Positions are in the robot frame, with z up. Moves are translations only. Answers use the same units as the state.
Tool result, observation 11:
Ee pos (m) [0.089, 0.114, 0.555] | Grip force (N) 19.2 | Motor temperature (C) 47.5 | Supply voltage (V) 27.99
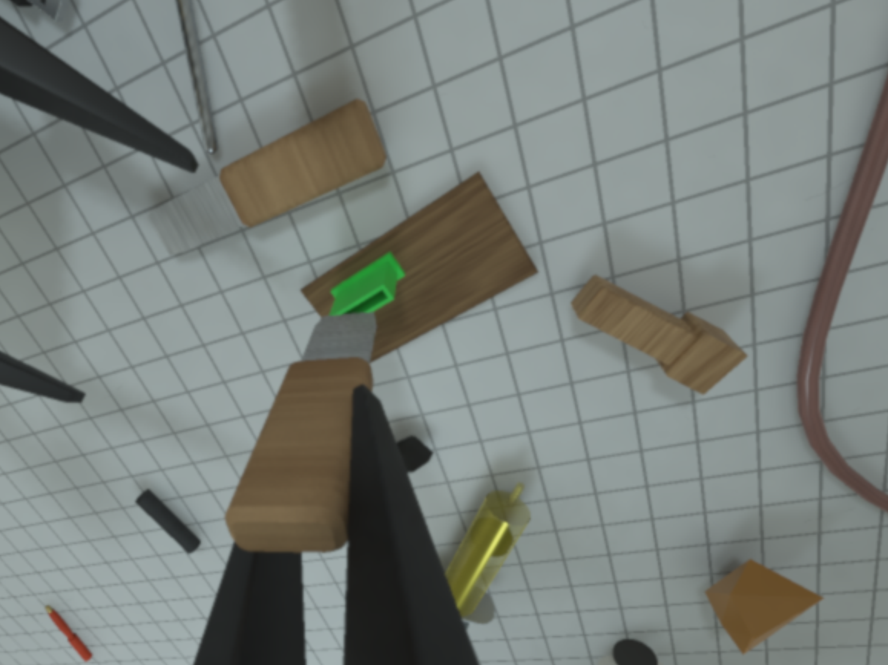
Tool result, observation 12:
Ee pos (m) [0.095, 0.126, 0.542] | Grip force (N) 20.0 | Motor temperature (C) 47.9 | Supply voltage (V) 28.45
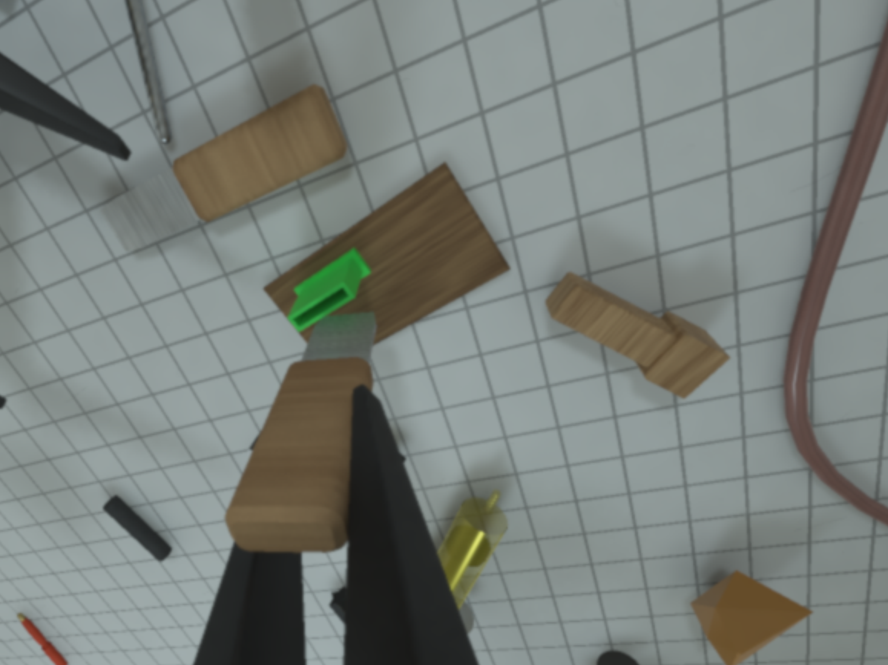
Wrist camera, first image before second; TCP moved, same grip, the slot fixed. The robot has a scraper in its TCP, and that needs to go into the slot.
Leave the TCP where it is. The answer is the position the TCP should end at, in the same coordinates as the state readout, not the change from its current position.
[0.095, 0.126, 0.542]
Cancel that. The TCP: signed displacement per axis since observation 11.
[0.006, 0.012, -0.013]
